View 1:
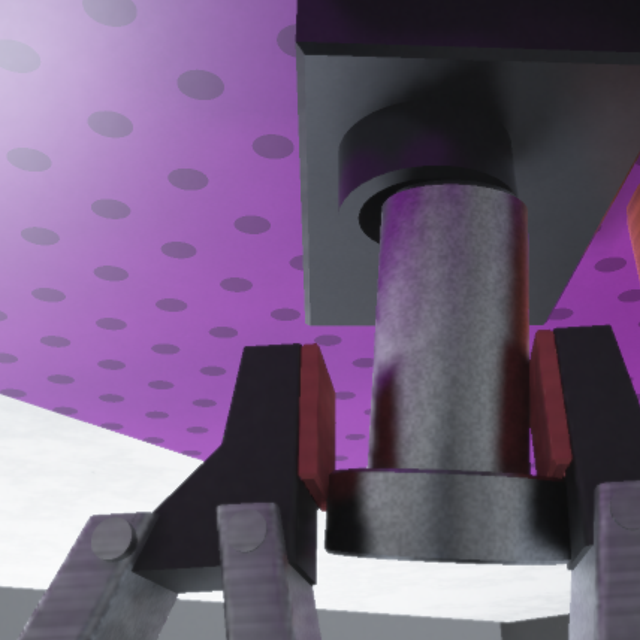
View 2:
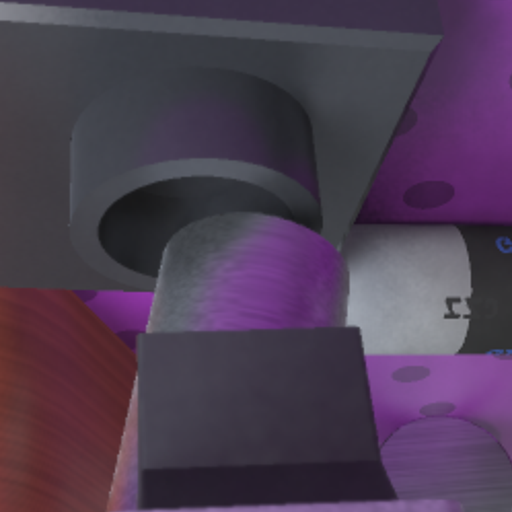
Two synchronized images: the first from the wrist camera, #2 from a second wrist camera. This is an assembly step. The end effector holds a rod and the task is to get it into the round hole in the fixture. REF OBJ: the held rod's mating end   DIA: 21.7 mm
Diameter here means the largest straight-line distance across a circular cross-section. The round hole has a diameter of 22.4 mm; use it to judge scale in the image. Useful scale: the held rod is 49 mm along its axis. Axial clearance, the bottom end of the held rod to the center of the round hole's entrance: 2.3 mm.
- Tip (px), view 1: [454, 204]
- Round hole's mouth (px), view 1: [429, 217]
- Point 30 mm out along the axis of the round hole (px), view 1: [441, 400]
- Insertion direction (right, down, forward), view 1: [-0.05, -0.85, 0.53]
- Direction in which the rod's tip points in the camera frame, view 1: [0.04, -0.94, 0.35]
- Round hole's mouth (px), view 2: [196, 232]
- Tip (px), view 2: [257, 265]
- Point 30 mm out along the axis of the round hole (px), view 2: [208, 487]
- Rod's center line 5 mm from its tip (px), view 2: [251, 300]
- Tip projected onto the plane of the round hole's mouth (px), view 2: [255, 248]
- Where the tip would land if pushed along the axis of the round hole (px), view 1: [453, 192]
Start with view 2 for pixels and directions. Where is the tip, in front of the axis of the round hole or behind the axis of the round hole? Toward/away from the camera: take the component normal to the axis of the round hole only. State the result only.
Behind
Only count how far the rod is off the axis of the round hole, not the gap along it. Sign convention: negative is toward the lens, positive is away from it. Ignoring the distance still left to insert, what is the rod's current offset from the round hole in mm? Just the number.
4
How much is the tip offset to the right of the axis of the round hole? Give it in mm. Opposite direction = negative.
+7
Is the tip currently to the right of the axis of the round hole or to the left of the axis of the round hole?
Right
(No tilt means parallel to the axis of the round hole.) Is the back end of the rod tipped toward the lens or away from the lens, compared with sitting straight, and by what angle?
Toward the lens, 6°
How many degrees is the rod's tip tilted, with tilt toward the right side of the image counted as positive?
11°
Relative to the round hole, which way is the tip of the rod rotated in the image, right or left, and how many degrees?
Right, 11 degrees
